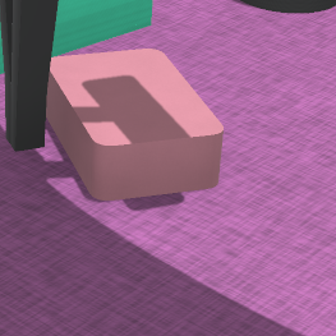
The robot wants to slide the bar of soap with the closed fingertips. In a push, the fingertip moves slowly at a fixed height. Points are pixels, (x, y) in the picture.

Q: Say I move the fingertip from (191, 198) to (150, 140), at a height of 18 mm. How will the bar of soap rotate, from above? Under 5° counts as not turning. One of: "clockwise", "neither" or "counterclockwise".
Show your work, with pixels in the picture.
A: In the picture, it goes mostly up.
The center of mass is at (129, 119). Projected to the push's height, it's at (129, 109).
The push's line passes through the center of mass.
Pushing up, through the center of mass, slides it with almost no turn.
Answer: neither
